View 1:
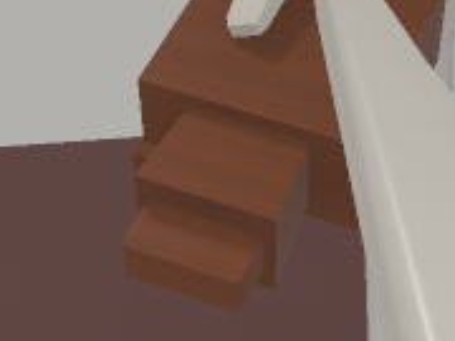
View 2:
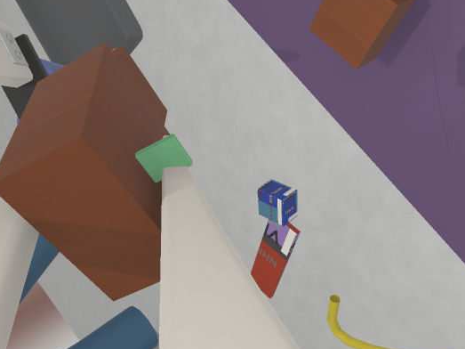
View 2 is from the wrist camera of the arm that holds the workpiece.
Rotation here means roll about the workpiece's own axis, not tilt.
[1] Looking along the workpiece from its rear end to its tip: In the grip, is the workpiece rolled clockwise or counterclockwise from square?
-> Counterclockwise
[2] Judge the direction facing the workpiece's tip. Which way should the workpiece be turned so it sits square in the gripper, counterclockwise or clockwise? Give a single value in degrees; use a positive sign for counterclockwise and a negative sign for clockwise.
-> 25
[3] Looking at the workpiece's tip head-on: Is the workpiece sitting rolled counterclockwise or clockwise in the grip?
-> Clockwise
